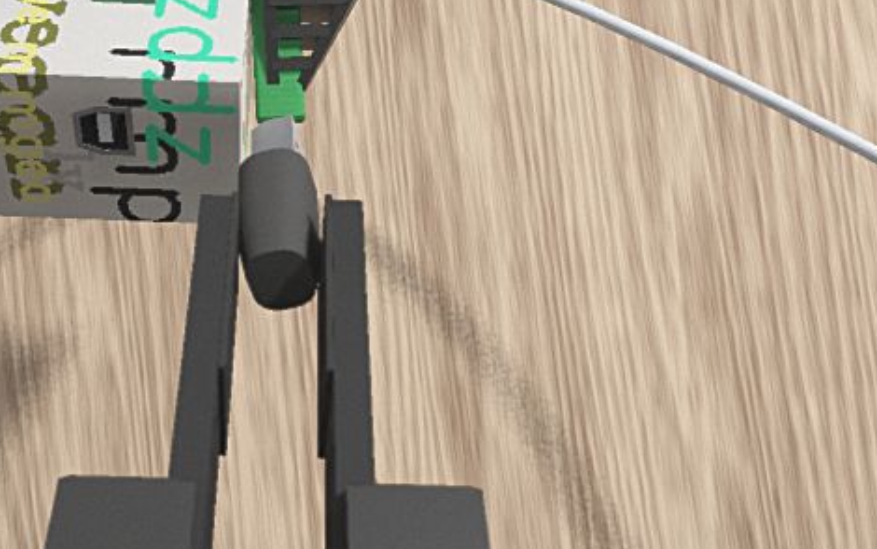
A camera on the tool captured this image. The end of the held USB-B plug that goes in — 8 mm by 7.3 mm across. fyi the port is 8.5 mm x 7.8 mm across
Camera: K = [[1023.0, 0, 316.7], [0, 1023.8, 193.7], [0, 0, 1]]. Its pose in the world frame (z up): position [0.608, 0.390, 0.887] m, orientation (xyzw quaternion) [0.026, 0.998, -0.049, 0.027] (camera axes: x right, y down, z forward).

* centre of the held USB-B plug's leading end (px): (276, 138)
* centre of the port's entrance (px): (104, 131)
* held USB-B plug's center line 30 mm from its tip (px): (280, 259)
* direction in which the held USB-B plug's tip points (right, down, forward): [-0.05, -0.62, 0.79]
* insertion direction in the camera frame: [0.00, -0.70, 0.72]
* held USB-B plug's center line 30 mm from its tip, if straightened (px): (270, 275)
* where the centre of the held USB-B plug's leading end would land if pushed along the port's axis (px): (277, 119)
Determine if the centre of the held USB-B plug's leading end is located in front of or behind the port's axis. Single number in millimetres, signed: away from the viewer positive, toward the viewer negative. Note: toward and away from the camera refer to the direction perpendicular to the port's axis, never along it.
-8.1
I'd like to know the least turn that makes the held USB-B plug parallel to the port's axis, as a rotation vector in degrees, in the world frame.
[-6, 2, -2]
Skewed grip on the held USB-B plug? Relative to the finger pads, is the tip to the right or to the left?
left
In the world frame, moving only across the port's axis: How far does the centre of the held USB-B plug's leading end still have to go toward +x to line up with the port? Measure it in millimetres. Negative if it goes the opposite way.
29.7
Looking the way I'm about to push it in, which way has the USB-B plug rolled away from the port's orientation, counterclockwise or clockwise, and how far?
Counterclockwise, 17°.
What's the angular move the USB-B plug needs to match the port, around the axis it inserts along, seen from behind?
17 degrees clockwise
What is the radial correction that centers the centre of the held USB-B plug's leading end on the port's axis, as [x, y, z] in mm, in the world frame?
[29.7, 0.2, -0.3]
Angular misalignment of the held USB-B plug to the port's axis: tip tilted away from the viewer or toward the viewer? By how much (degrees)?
away, 6°
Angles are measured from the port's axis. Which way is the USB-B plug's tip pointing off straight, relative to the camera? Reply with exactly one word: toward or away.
away
